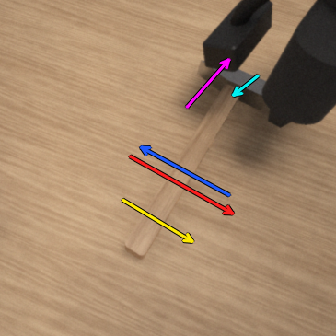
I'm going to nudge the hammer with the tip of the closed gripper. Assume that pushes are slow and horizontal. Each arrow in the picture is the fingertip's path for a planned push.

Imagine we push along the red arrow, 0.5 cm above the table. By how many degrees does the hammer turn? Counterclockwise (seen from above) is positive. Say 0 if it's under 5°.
32
